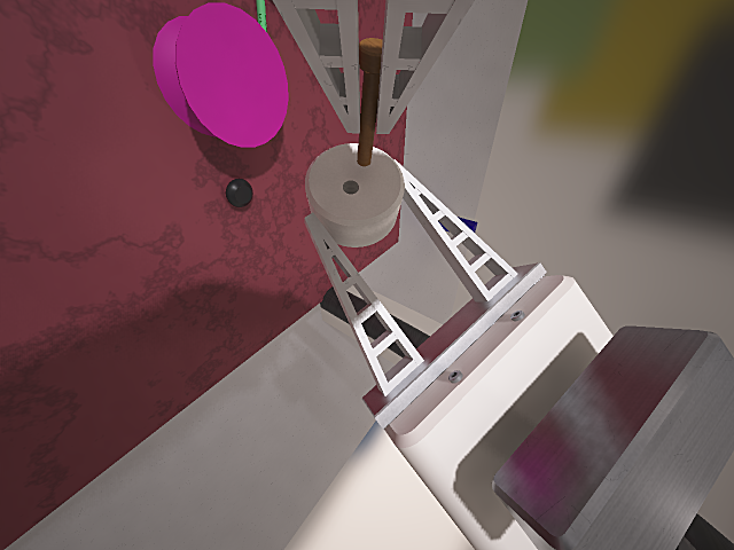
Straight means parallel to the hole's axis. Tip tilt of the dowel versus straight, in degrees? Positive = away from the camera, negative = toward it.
-9°

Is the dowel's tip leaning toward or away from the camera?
It's leaning toward the camera.

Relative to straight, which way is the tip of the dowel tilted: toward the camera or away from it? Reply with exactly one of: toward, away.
toward

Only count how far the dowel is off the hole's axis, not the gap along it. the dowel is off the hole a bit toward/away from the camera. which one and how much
away, 9 mm

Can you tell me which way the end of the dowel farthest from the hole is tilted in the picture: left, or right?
Right

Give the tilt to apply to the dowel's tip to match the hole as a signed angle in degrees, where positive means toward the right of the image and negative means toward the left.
+2°

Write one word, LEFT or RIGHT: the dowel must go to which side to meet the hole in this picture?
LEFT

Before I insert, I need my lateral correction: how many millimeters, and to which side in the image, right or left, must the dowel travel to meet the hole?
5 mm, left
